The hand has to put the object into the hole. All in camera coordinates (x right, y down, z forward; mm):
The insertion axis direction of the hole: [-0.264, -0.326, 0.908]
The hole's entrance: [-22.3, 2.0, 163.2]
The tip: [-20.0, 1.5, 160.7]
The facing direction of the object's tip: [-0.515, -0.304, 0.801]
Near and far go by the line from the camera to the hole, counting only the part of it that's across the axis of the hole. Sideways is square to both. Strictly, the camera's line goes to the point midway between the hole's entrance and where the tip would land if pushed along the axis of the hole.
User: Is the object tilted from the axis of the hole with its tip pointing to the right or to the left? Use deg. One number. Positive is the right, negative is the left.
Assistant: -15
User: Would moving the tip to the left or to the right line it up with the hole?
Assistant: Left
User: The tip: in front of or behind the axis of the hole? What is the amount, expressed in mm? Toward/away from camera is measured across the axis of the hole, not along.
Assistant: In front, 1 mm
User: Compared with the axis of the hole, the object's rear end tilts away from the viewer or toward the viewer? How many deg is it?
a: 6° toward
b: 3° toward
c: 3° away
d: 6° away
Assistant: d
